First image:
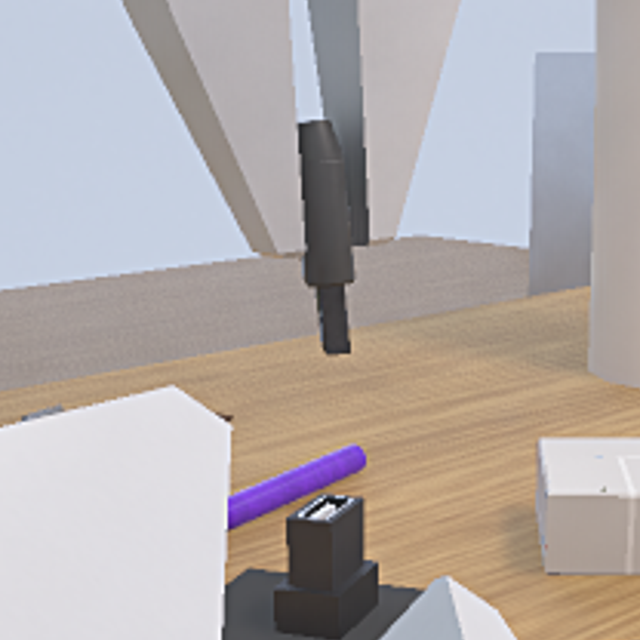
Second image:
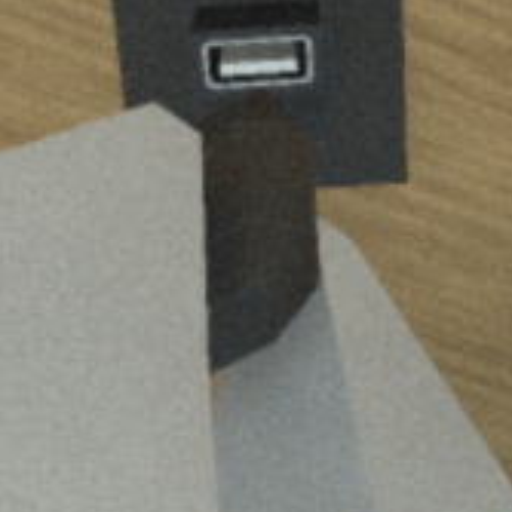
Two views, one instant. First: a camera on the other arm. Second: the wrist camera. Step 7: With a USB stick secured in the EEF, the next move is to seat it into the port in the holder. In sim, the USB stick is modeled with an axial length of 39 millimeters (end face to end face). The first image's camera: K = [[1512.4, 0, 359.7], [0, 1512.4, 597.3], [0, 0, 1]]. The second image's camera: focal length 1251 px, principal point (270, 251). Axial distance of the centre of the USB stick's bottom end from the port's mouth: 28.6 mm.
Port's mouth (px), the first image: (326, 507)
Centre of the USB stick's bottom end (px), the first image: (335, 349)
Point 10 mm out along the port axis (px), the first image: (325, 454)
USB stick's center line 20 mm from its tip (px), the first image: (324, 234)
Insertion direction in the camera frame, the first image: [0.01, 0.94, 0.35]
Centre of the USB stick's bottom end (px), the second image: (226, 129)
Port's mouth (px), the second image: (257, 62)
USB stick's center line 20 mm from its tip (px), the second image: (219, 221)
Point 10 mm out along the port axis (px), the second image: (256, 86)
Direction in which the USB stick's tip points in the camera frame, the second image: [0.00, -0.50, 0.86]
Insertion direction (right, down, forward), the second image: [0.01, -0.42, 0.91]
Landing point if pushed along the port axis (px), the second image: (235, 53)
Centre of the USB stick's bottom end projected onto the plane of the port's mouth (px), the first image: (338, 504)

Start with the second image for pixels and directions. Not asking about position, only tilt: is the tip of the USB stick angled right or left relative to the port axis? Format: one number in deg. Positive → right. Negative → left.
-0.8

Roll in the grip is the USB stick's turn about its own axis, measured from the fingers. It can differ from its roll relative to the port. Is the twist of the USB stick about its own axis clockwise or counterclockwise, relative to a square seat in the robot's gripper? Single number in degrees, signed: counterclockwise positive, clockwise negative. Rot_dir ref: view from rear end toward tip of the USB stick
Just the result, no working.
-21.3

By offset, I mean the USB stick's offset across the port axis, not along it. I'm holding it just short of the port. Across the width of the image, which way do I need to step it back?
To the right.

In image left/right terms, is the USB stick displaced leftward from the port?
Yes

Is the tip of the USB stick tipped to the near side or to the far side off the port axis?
Near side

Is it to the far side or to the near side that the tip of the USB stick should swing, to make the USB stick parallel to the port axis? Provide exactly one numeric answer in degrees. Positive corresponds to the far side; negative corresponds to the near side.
+5.3

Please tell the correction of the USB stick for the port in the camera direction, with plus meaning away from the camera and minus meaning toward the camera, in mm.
+0.9 mm

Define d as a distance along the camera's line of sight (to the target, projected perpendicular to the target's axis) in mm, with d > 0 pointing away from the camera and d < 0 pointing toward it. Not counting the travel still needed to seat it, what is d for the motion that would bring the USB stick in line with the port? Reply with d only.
0.9

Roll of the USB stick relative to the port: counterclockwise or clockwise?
Counterclockwise

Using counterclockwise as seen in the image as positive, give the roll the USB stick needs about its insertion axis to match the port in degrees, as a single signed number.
-26.7

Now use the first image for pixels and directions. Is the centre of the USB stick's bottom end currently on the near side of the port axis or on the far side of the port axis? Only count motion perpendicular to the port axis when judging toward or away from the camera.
Far side
